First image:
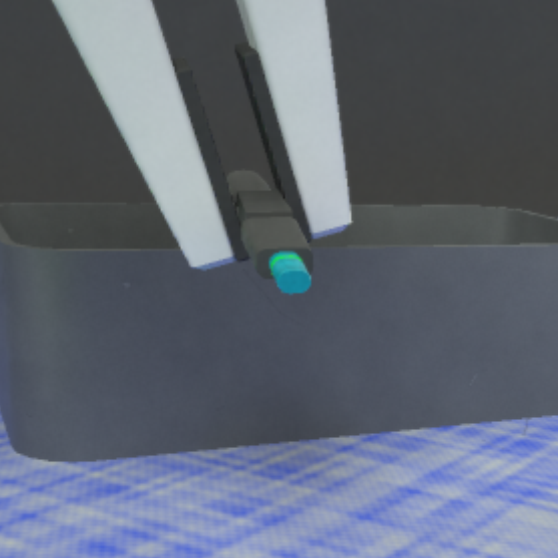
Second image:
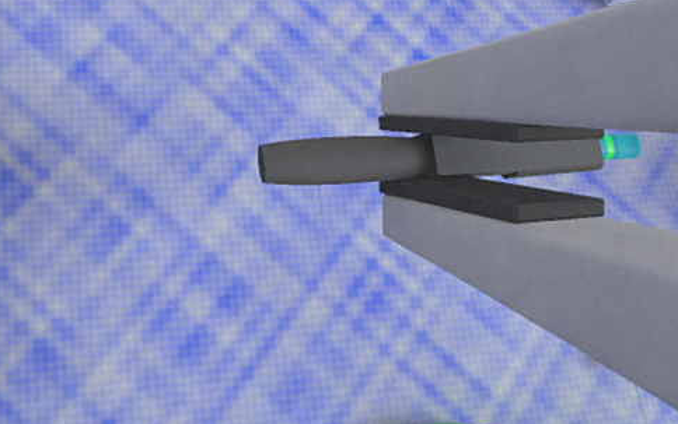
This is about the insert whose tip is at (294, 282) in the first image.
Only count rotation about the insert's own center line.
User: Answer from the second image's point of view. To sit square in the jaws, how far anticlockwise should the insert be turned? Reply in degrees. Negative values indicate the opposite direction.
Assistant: -14
